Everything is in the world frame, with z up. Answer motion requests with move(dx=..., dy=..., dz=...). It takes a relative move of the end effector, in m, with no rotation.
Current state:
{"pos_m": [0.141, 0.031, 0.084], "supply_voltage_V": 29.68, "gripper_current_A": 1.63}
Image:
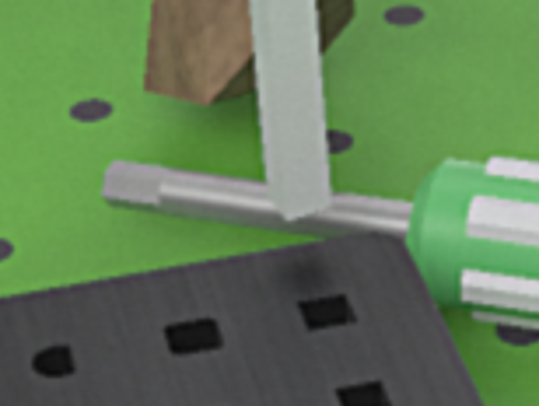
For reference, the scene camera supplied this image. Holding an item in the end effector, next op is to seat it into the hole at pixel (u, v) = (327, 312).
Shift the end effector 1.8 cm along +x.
move(dx=0.018, dy=0.000, dz=0.000)
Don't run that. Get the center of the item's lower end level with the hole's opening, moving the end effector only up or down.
move(dx=0.000, dy=0.000, dz=-0.006)
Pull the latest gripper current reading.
1.63 A
